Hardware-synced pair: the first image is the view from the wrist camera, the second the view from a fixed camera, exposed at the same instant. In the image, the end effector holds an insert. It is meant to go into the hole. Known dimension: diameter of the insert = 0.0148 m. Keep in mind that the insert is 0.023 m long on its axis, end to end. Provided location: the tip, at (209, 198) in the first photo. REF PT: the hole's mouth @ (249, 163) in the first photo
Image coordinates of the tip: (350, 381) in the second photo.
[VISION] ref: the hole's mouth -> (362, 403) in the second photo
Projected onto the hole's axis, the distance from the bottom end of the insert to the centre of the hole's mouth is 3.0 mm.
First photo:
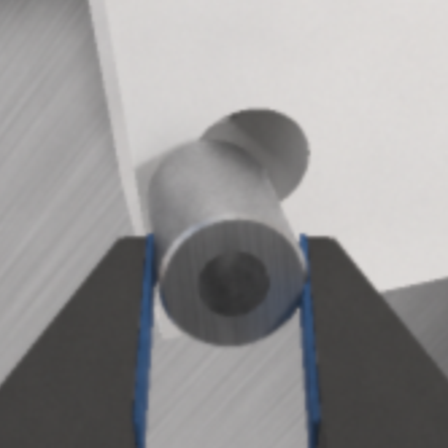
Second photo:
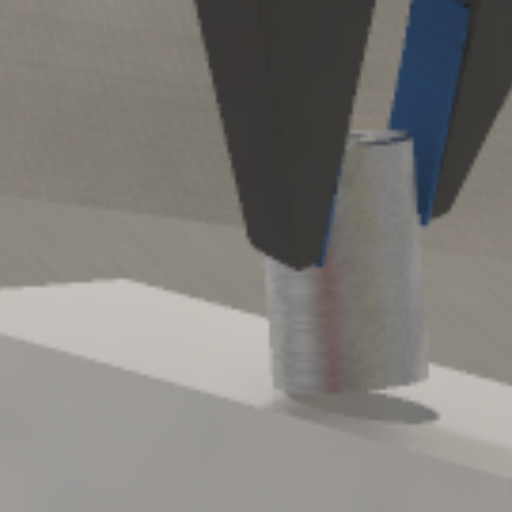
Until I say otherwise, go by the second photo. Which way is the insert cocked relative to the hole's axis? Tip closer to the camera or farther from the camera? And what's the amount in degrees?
closer, 3°
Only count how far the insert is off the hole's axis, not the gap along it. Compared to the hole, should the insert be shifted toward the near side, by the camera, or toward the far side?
Toward the far side, 6.0 mm.
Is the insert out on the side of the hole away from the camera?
No
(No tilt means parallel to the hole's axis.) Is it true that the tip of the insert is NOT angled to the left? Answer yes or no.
yes
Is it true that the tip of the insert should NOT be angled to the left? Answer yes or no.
no
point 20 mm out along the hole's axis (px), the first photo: (295, 260)
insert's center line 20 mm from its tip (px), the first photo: (230, 270)
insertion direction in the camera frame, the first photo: [-0.22, -0.54, 0.81]
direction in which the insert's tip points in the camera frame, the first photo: [-0.12, -0.36, 0.92]
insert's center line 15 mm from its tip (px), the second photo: (340, 223)
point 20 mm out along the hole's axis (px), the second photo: (396, 199)
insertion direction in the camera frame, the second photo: [-0.18, 0.96, 0.20]
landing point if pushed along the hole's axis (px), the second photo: (345, 412)
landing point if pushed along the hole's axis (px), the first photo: (204, 185)
